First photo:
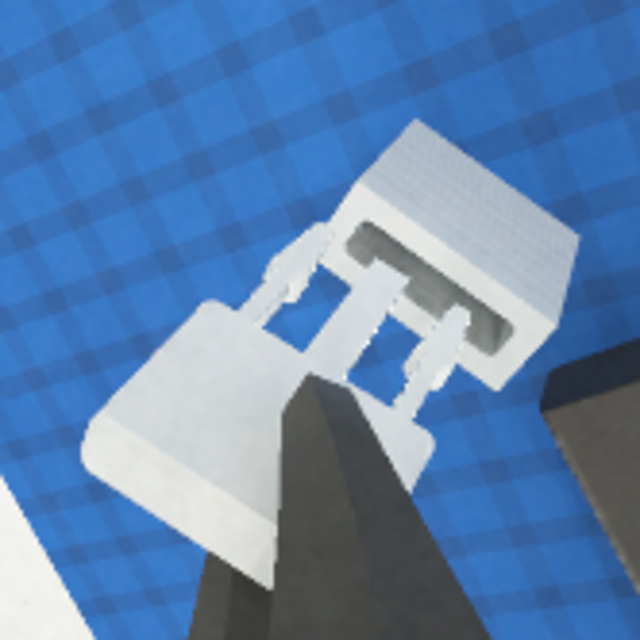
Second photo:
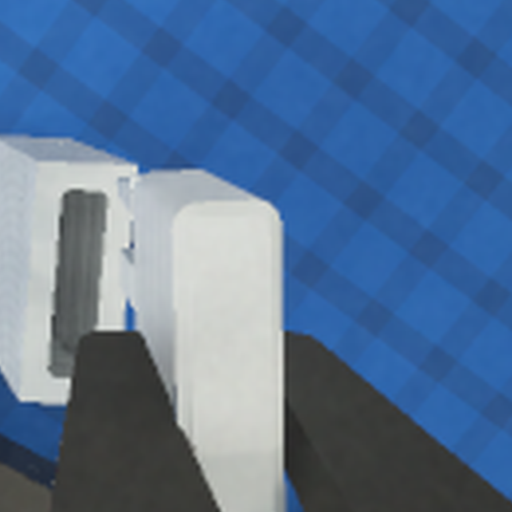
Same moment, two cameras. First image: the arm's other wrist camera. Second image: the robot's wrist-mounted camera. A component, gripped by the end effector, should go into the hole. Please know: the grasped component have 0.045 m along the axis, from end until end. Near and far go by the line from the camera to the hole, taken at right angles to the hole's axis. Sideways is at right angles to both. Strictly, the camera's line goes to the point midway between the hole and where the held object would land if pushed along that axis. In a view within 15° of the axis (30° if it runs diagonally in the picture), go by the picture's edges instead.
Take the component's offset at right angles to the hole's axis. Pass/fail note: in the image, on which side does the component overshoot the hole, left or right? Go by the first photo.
Left
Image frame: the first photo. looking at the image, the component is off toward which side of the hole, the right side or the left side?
the left side
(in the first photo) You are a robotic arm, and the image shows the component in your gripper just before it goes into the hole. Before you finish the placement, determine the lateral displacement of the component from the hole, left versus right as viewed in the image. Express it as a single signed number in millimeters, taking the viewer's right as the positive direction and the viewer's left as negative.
-5.1 mm
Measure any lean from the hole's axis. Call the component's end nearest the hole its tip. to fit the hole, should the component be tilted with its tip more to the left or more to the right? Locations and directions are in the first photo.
left
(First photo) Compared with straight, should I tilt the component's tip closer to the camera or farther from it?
Farther from the camera.
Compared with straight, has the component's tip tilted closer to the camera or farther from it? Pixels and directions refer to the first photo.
Closer to the camera.
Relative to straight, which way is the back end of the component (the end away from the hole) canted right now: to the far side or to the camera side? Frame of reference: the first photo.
Far side
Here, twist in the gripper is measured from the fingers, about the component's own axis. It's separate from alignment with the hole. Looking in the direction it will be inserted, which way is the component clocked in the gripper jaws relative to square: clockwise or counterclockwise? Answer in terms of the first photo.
Counterclockwise
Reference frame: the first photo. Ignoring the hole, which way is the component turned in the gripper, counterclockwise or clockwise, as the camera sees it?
It's turned counterclockwise in the gripper.
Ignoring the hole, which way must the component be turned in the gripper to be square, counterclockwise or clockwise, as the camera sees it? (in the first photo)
It must be turned clockwise in the gripper.
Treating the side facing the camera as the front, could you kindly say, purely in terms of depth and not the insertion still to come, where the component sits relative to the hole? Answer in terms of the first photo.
In front of it
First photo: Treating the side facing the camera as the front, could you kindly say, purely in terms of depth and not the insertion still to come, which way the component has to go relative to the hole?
Toward the back
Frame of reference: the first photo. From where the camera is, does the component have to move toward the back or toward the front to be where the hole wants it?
back
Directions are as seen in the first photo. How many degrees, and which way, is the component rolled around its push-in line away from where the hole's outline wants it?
6° counterclockwise.
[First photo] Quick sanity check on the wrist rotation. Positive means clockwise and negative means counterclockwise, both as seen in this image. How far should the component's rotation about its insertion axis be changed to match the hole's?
6°
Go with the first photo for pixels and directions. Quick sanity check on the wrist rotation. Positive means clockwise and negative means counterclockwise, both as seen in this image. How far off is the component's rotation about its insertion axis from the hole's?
-6°
